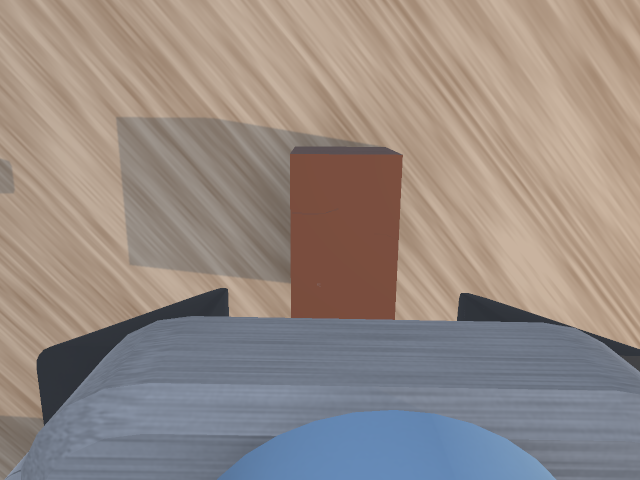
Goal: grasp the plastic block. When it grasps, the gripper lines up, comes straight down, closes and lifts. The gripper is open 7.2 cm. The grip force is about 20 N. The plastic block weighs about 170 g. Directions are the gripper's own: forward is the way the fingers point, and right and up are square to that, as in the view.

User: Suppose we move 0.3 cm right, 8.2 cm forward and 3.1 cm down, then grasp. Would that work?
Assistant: Yes
